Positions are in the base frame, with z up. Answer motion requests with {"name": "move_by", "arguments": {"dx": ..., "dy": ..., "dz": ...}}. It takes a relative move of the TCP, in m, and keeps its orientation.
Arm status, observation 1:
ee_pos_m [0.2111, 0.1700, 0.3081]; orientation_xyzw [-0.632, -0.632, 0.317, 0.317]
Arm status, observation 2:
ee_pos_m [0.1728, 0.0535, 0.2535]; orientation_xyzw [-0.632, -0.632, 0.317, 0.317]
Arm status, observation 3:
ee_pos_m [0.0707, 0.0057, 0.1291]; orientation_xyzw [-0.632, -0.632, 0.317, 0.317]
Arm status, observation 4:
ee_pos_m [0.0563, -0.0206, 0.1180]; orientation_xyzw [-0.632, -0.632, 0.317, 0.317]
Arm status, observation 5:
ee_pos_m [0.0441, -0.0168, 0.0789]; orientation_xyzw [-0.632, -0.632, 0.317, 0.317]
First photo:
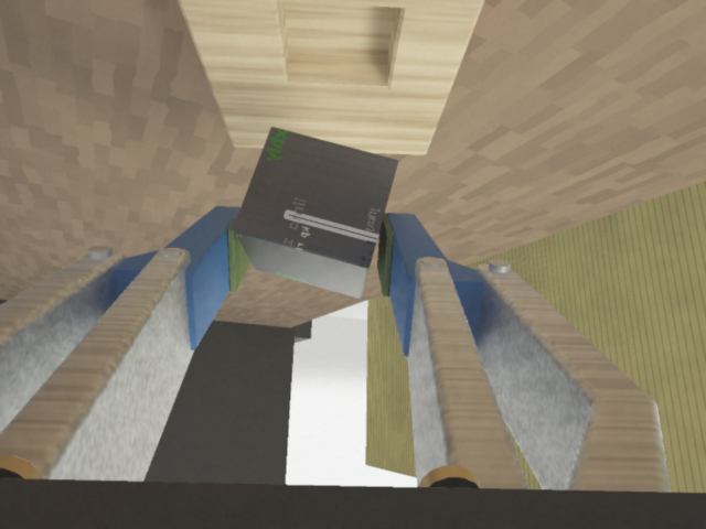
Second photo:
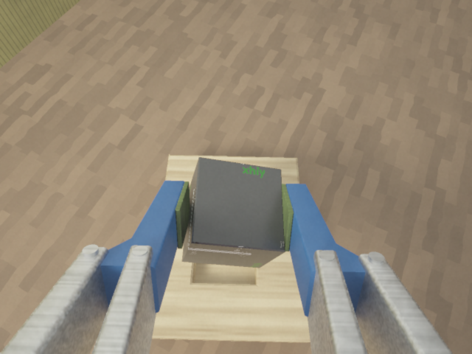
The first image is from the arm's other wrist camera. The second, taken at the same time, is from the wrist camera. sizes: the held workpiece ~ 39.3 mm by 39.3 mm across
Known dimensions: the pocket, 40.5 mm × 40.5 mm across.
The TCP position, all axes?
[0.0441, -0.0168, 0.0789]
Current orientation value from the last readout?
[-0.632, -0.632, 0.317, 0.317]
